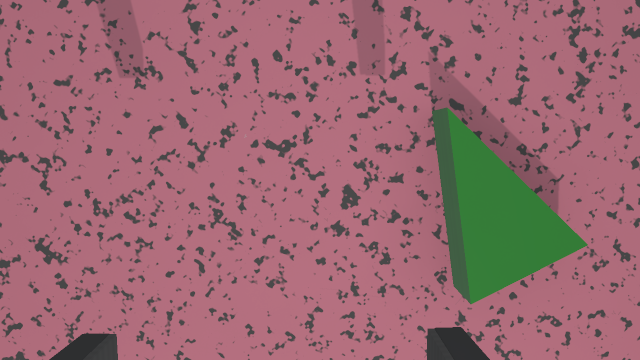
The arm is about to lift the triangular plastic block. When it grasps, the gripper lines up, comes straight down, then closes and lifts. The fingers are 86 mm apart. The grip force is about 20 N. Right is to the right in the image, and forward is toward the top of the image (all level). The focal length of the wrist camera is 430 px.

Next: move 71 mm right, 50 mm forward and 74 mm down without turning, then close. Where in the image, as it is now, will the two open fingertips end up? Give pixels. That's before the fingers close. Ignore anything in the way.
(352, 160) and (547, 157)

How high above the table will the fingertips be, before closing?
5 mm

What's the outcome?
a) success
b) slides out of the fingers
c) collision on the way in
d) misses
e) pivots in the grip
a

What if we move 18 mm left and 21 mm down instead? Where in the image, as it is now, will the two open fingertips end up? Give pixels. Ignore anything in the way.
(92, 321) and (355, 317)
